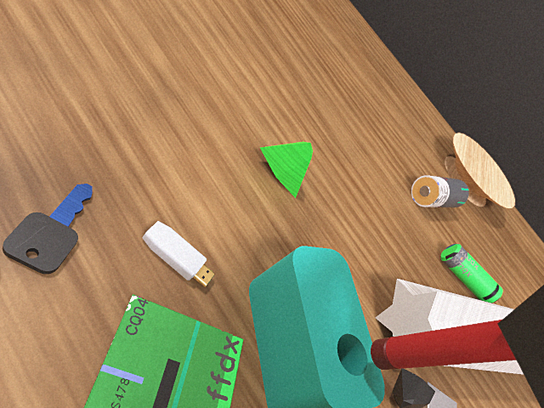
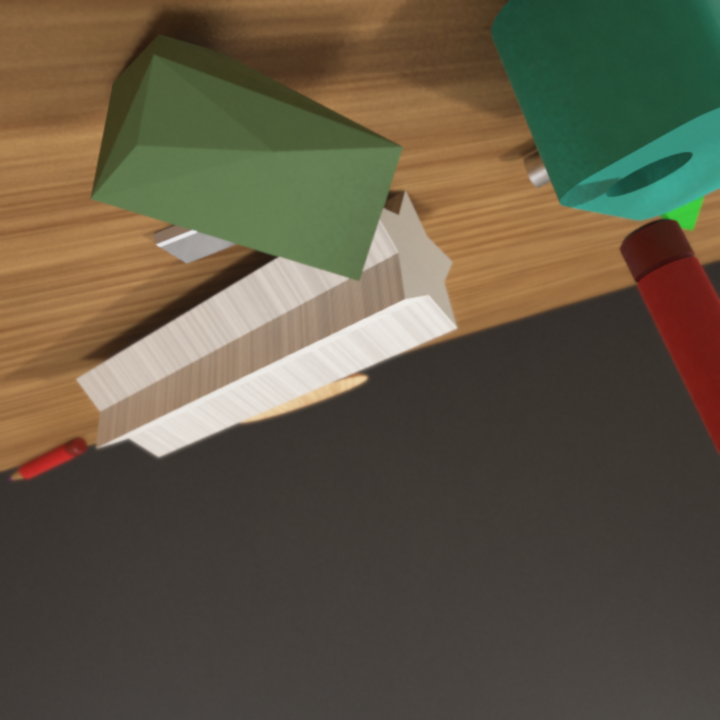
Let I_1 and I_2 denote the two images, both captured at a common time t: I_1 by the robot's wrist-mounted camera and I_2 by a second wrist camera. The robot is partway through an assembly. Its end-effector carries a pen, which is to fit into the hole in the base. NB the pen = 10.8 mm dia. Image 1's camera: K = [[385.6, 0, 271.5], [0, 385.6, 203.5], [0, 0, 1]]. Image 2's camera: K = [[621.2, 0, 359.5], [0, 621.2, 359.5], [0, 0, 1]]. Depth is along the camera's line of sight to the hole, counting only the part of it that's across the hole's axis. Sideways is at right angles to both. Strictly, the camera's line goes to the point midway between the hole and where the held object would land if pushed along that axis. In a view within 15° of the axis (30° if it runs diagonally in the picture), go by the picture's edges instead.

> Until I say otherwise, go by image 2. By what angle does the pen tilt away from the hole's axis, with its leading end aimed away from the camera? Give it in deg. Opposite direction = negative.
9
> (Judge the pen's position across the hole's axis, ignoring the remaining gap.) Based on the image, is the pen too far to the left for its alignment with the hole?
Yes
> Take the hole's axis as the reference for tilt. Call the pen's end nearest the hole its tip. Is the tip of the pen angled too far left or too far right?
Too far left
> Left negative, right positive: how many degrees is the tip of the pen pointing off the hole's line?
-3°
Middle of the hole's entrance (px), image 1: [352, 354]
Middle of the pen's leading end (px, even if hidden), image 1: [379, 354]
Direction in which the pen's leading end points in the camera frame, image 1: [-0.50, 0.39, 0.78]
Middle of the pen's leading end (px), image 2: [646, 232]
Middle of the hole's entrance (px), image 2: [648, 175]
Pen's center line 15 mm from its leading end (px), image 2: [682, 303]
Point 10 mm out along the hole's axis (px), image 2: [669, 223]
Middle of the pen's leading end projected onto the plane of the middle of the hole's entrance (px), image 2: [625, 183]
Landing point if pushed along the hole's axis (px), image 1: [360, 360]
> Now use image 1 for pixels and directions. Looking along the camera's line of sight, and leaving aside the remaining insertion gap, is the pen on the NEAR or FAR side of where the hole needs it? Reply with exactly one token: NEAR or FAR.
FAR
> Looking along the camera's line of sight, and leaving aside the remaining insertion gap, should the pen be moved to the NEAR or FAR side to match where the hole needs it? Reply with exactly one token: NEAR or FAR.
NEAR
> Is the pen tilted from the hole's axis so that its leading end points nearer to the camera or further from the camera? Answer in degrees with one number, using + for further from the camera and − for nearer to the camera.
6
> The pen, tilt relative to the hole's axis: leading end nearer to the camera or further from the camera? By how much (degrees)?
6° further
